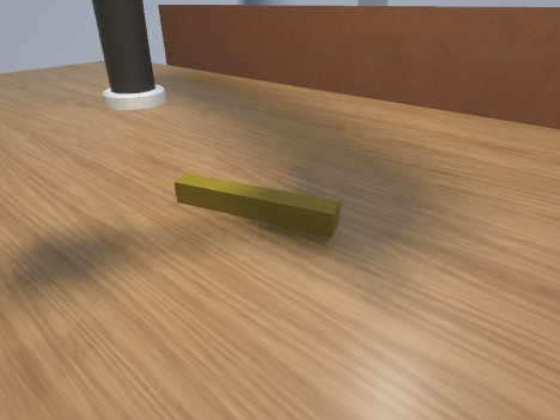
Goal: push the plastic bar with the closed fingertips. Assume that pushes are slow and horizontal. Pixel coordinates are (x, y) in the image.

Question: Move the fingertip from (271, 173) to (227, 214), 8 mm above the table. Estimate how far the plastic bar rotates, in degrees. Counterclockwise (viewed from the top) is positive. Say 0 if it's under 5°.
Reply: 35
